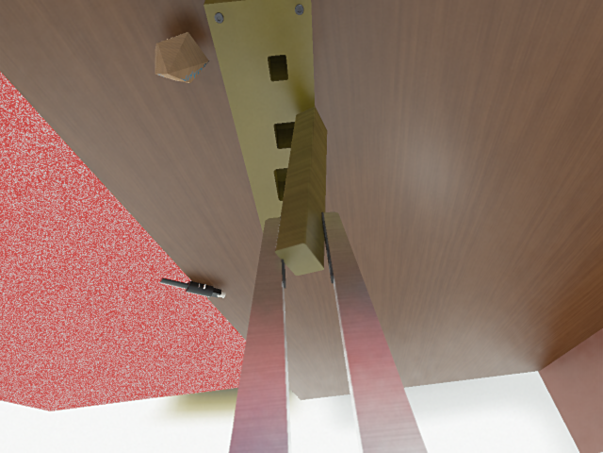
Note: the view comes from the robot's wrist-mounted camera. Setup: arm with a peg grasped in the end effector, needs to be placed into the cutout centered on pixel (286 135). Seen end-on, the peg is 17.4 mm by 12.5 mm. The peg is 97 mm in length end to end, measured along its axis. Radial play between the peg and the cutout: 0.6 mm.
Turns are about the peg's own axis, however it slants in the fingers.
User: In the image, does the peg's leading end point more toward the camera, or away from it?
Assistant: away

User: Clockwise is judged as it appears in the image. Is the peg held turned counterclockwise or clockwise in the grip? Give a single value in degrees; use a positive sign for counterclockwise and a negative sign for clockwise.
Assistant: 23

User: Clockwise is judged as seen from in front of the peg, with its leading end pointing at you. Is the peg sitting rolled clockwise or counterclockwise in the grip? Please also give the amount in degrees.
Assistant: 23 degrees clockwise

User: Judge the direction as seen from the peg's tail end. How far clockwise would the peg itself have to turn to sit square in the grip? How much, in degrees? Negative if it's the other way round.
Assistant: 23

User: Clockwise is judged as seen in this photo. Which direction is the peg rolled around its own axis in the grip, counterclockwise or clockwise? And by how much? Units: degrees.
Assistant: 23 degrees counterclockwise
